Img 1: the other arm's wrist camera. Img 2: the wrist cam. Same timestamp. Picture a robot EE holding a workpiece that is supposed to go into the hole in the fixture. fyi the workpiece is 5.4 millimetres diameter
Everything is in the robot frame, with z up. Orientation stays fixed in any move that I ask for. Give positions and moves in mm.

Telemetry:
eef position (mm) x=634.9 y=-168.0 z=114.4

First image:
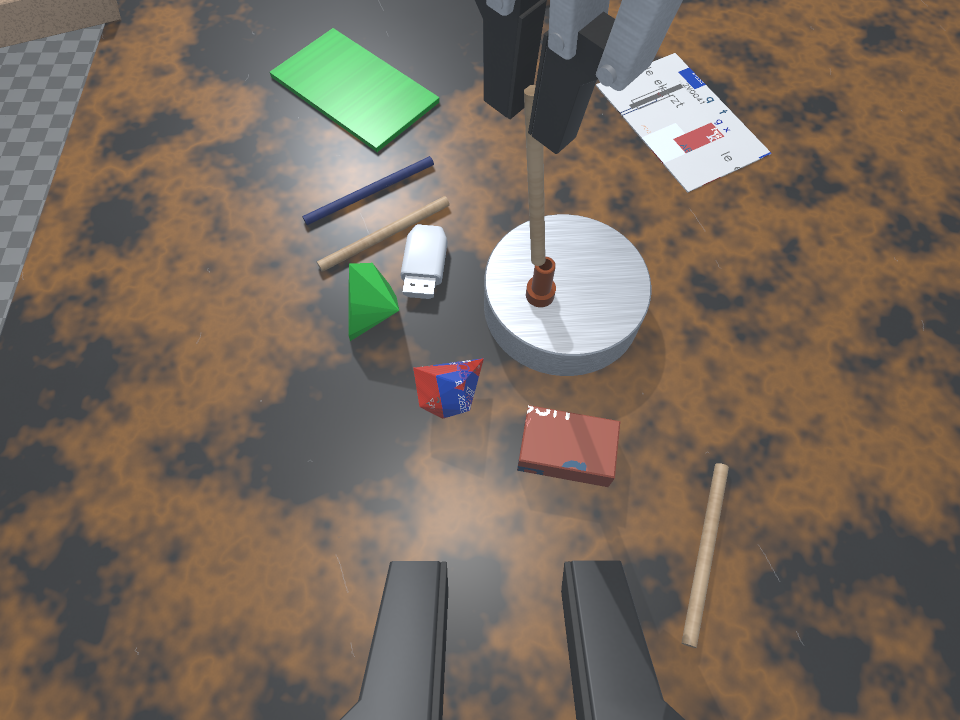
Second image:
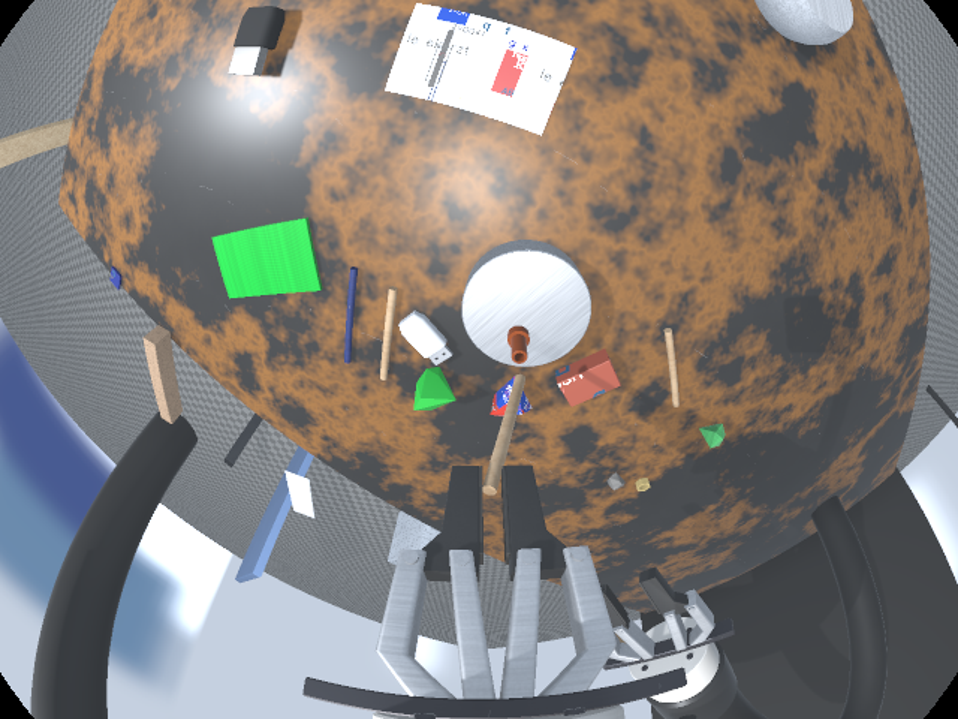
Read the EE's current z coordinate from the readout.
114.4 mm
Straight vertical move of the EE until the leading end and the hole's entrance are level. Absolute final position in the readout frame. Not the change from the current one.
x=634.9 y=-168.0 z=104.8
